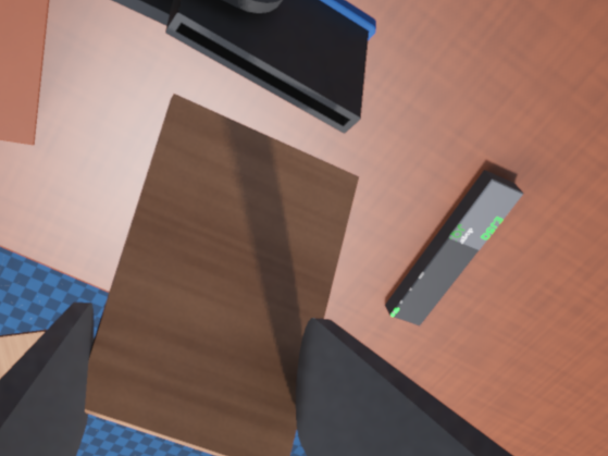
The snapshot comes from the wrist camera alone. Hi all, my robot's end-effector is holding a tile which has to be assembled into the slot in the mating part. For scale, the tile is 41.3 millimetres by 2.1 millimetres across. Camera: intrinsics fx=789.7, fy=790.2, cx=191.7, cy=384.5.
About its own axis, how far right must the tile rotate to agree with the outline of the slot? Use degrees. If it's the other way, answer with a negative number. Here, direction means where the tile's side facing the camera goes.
7
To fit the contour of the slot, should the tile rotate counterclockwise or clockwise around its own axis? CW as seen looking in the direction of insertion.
clockwise
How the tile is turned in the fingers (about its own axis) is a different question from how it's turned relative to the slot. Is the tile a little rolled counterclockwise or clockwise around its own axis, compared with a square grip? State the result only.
clockwise
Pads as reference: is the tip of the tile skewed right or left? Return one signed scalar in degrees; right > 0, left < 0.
12
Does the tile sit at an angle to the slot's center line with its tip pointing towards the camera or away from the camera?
towards
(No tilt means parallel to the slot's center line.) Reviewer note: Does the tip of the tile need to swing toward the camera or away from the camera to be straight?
The tip needs to swing 11° away from the camera.
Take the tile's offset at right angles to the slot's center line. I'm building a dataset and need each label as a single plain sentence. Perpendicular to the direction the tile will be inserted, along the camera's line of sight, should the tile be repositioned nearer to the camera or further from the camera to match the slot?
It should be repositioned nearer to the camera.
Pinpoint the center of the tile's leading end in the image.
(267, 138)
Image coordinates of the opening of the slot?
(266, 77)
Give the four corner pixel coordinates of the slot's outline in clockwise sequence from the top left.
(181, 22), (351, 119), (343, 126), (175, 31)
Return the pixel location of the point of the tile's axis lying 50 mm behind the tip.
(201, 372)
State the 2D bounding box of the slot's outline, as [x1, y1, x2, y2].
[175, 22, 351, 126]
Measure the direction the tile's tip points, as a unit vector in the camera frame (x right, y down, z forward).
[0.27, -0.94, 0.23]
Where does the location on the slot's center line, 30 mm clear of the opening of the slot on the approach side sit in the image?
(247, 191)
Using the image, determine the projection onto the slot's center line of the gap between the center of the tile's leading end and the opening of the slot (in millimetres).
15.4 mm
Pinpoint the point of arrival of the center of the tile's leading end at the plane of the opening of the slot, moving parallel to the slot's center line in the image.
(276, 81)
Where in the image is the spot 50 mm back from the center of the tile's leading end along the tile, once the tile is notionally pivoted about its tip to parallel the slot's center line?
(232, 358)
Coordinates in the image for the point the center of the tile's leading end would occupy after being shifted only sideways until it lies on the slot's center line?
(257, 133)
